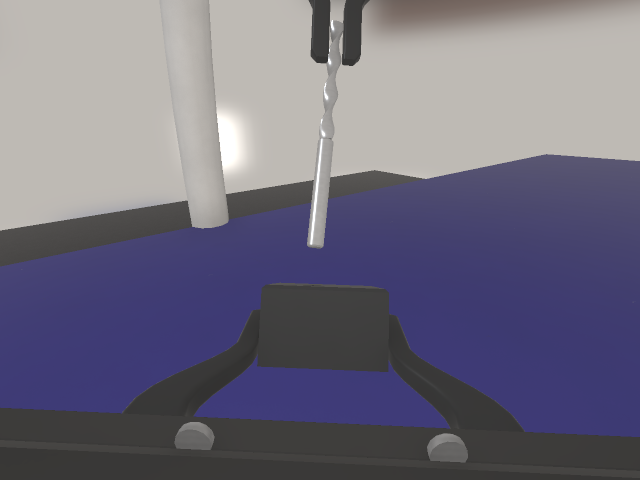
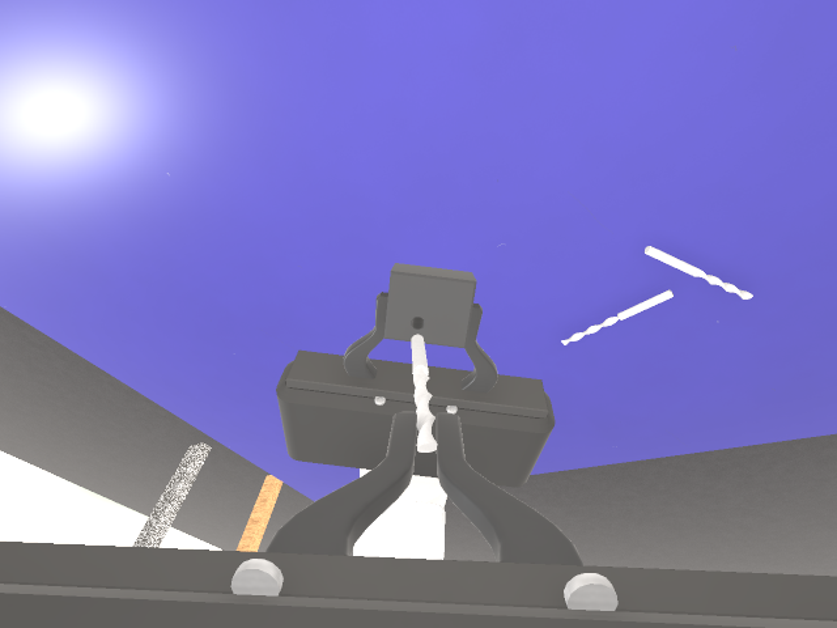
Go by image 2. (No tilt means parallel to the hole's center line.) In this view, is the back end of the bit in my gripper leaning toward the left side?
No
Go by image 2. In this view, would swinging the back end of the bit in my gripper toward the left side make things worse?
No
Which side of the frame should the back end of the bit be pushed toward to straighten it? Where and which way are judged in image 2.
Left
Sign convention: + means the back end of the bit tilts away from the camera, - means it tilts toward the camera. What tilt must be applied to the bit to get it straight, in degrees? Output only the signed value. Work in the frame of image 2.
+2
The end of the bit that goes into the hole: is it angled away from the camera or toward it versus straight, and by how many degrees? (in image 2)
Away from the camera, 2°
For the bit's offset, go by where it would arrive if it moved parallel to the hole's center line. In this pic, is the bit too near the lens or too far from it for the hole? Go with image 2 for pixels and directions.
Too far
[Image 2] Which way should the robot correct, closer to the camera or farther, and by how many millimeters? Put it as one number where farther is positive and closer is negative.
-3.2 mm
